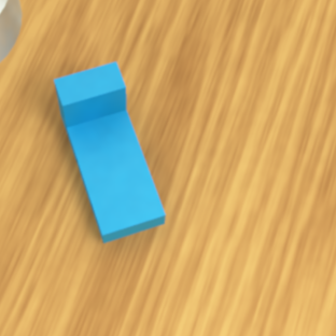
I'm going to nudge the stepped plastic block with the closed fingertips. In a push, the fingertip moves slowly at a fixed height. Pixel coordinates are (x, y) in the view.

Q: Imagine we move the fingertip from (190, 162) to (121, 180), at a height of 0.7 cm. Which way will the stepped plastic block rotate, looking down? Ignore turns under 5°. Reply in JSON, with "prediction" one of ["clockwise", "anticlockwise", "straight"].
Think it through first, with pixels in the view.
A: In the view, it goes mostly left.
The center of mass is at (105, 144). Projected to the push's height, it's at (105, 149).
The push's line passes below the center of mass.
Pushing left, below the center of mass, turns it clockwise.
Answer: {"prediction": "clockwise"}
